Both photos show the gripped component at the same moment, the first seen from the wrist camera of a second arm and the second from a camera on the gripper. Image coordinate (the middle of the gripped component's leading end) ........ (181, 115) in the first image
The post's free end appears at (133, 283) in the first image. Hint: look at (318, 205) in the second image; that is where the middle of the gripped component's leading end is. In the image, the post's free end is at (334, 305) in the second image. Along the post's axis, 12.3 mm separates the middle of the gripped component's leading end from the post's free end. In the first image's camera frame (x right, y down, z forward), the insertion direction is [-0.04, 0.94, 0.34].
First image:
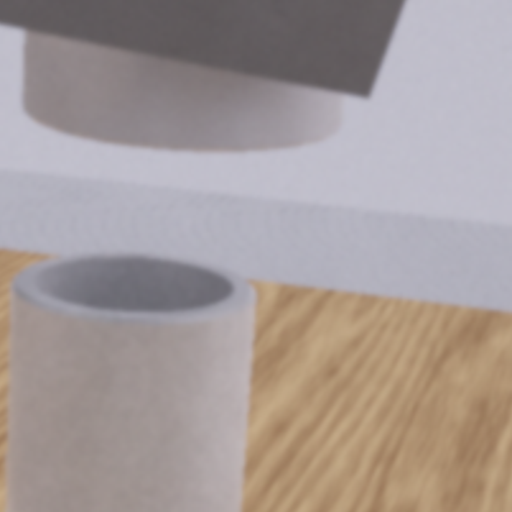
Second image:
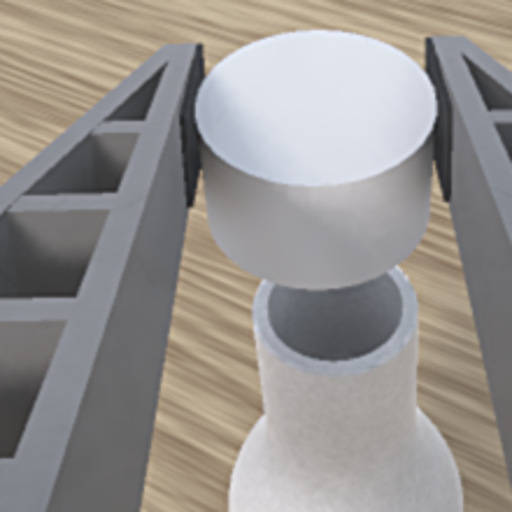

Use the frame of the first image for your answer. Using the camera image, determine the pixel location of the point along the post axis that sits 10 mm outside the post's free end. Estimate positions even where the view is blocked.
(139, 150)
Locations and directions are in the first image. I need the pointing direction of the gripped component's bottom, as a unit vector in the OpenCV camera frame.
[-0.04, 0.93, 0.36]
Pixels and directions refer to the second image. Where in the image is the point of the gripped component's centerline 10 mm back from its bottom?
(316, 135)
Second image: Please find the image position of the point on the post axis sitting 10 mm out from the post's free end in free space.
(331, 243)
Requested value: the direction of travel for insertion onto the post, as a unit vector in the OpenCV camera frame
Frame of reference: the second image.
[0.06, 0.77, 0.63]
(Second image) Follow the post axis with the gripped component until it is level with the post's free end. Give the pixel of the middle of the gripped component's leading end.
(323, 282)
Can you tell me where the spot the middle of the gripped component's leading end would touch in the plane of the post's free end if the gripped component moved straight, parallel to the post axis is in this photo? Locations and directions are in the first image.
(172, 277)
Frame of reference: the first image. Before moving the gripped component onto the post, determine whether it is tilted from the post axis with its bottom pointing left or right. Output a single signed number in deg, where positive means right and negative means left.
-0.3
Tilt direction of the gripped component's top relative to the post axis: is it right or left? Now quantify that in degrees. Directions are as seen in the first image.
0.3° right
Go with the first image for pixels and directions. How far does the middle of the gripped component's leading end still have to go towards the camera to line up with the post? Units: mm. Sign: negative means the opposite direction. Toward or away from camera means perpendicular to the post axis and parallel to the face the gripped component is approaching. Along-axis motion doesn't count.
2.0
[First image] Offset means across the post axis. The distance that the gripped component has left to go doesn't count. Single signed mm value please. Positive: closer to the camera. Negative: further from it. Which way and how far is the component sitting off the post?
-2.0
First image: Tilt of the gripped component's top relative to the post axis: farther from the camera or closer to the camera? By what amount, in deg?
1.4° closer
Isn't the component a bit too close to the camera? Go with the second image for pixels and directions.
No
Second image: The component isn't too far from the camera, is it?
Yes, it is.
